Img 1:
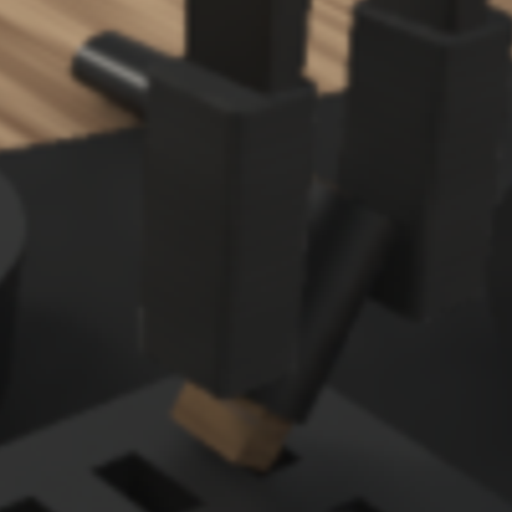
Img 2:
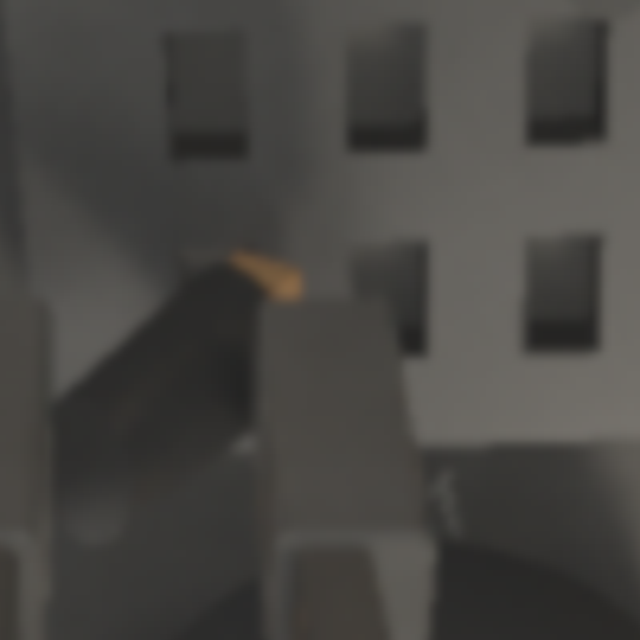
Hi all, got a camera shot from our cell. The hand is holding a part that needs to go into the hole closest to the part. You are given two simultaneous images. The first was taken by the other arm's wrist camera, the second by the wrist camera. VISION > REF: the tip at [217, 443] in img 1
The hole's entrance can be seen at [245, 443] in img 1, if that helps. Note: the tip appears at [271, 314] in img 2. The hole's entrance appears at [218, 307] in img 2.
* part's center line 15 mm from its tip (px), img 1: [290, 310]
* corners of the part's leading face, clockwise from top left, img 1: [171, 417], [202, 425], [264, 469], [233, 462]
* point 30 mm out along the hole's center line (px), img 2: [210, 501]
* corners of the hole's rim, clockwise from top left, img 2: [176, 249], [254, 246], [259, 364], [183, 367]
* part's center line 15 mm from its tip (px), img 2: [172, 396]
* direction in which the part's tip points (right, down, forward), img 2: [0.53, -0.41, 0.74]
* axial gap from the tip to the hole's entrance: 2 mm
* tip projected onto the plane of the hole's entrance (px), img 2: [271, 306]
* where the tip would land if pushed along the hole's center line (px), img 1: [215, 456]

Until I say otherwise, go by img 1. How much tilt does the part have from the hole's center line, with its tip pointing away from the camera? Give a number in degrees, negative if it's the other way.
-23.3

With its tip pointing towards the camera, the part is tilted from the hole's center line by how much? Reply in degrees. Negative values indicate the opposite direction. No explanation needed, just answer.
23.3

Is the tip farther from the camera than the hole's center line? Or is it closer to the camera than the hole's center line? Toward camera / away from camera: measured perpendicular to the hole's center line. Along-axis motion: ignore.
closer

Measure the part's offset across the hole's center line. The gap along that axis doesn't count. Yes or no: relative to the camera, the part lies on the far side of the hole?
No

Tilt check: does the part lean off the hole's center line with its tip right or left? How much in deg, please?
17.8° left

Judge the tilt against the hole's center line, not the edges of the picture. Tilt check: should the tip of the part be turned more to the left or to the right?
right

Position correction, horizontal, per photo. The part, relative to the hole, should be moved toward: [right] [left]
Right

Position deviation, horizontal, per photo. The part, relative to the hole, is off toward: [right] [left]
Left

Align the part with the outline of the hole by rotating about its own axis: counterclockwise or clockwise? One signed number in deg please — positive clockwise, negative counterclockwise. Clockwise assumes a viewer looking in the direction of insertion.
-3.7

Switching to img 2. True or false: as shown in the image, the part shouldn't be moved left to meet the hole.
False

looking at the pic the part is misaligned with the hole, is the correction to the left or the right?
to the left

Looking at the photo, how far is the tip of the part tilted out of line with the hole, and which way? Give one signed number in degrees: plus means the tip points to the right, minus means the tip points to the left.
28.9°

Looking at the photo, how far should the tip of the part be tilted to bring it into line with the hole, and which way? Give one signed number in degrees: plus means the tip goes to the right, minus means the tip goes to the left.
-28.9°
